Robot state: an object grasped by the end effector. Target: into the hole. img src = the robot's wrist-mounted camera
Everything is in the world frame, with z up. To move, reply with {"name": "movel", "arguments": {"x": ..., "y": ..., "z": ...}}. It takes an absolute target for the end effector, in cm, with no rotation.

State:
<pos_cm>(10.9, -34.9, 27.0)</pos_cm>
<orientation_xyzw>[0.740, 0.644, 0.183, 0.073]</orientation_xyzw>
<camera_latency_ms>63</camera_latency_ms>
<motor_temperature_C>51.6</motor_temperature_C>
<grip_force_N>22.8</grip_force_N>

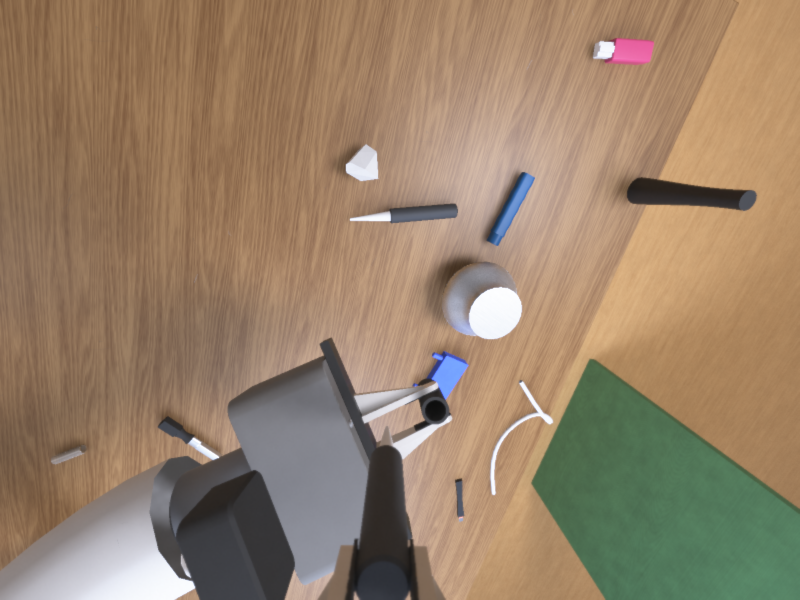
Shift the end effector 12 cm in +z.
{"name": "movel", "arguments": {"x": 10.9, "y": -34.9, "z": 39.0}}
